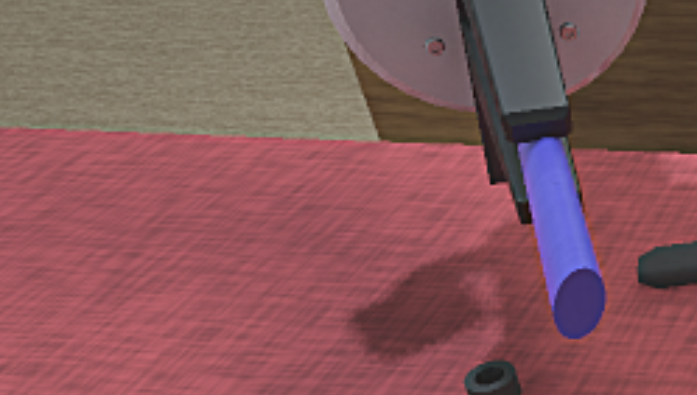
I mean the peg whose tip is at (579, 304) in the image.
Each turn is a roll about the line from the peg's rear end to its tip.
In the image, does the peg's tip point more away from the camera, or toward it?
Toward

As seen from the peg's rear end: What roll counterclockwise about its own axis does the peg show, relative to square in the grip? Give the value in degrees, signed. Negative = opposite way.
17

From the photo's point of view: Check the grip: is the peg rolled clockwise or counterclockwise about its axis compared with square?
Clockwise
